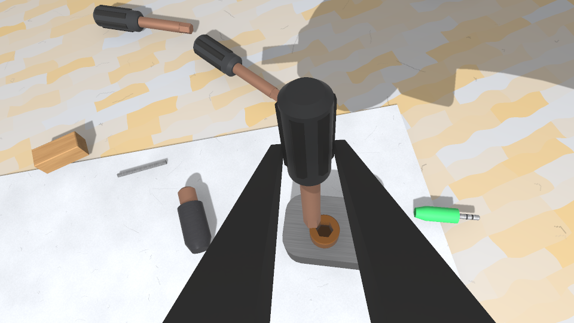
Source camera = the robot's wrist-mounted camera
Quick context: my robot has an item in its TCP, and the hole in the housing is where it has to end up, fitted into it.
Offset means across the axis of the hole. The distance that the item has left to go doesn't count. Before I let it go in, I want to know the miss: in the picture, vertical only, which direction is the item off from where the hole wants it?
Up

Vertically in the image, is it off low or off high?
High

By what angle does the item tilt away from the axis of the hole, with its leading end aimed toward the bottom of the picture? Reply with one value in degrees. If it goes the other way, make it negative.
9.1

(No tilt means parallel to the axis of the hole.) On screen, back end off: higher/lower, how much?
Higher, 9.1°

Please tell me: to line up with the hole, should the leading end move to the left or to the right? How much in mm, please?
Right, 7.0 mm

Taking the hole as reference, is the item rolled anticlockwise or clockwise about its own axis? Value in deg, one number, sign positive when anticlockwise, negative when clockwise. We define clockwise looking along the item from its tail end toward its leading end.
9.0

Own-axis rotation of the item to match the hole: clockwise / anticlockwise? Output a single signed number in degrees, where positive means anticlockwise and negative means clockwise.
-9.0
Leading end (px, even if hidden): [312, 221]
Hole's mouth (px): [324, 229]
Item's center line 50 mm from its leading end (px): [309, 174]
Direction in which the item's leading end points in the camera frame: [0.08, 0.57, 0.82]
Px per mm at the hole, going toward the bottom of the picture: 1.7

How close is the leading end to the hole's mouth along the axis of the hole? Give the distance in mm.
Hard to tell when looking along the axis: probably 0 to 14 mm. A look from the side would settle it.
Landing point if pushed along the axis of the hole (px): [312, 225]
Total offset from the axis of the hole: 7.3 mm
